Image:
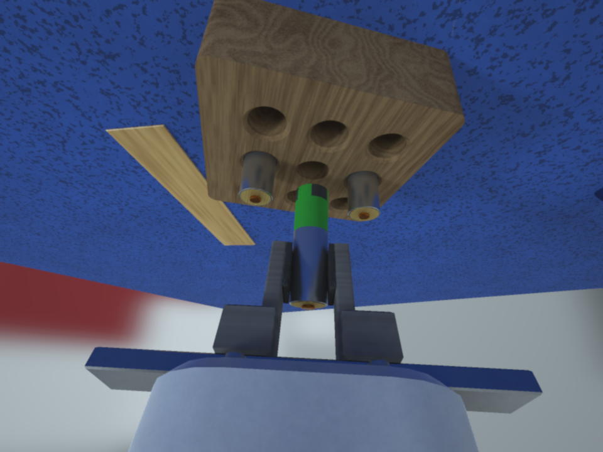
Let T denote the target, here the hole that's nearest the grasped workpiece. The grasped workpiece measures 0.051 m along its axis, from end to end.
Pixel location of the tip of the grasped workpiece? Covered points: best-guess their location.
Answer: (312, 191)

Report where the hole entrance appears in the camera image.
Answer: (312, 173)

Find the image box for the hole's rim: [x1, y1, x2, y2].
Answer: [296, 163, 328, 182]

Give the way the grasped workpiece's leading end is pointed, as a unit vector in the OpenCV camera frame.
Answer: [0.05, -0.90, 0.43]

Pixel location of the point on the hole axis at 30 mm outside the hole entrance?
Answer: (310, 232)

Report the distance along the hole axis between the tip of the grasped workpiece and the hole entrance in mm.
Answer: 10 mm

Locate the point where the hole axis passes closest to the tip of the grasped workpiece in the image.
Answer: (312, 191)

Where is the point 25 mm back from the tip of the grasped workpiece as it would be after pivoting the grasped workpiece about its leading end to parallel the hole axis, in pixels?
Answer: (310, 243)

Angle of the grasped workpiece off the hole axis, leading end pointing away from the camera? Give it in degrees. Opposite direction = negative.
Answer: 0
